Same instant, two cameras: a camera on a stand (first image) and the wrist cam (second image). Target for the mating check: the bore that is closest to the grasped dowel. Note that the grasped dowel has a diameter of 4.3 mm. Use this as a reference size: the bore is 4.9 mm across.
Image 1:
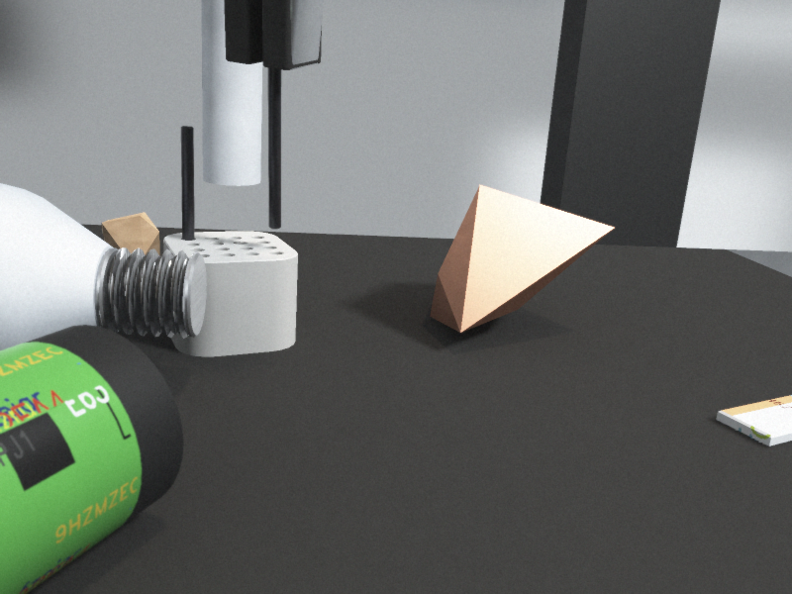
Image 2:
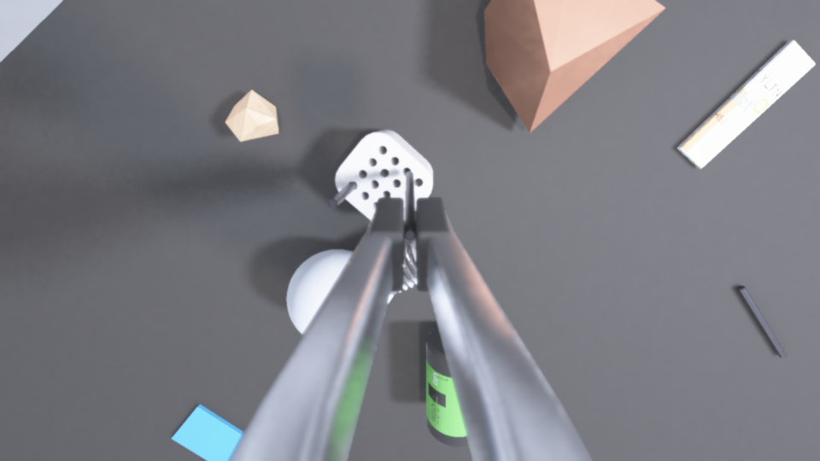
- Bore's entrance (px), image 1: [269, 247]
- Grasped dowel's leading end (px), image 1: [275, 227]
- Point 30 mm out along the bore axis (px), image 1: [271, 162]
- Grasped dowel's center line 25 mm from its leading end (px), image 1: [274, 158]
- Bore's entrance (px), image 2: [406, 171]
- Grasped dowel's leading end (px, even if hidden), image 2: [409, 174]
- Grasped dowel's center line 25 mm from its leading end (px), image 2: [409, 192]
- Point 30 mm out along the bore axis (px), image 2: [401, 182]
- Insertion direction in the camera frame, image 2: [0.07, -0.32, 0.95]
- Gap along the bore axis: 7.5 mm
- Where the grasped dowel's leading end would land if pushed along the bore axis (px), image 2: [410, 172]
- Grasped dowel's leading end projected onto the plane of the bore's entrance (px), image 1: [274, 248]

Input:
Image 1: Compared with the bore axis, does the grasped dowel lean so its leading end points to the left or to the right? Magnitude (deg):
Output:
1 deg right

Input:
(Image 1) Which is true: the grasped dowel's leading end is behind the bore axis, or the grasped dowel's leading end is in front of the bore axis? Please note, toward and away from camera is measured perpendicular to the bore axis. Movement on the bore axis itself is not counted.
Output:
In front

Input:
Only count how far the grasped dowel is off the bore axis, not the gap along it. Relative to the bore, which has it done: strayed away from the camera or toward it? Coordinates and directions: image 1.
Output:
toward

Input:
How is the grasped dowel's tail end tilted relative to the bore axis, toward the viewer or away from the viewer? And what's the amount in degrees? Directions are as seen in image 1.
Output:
9 deg toward

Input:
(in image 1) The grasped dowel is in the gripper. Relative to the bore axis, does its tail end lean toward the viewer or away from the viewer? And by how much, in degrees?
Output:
9 deg toward

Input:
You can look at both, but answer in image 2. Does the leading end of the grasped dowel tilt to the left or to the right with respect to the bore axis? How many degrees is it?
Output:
4 deg left

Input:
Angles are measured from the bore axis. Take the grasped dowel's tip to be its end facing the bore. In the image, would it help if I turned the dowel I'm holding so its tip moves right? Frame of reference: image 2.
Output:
Yes

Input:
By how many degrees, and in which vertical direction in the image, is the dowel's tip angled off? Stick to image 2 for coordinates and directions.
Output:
9° up
